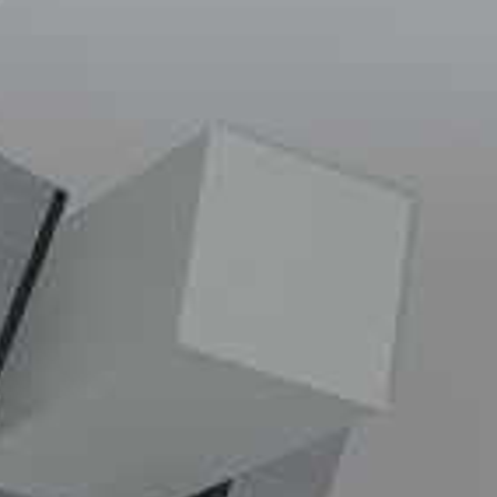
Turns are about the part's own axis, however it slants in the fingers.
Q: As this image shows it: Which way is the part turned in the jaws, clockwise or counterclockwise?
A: counterclockwise

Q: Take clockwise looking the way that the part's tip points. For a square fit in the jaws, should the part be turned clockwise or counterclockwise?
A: counterclockwise
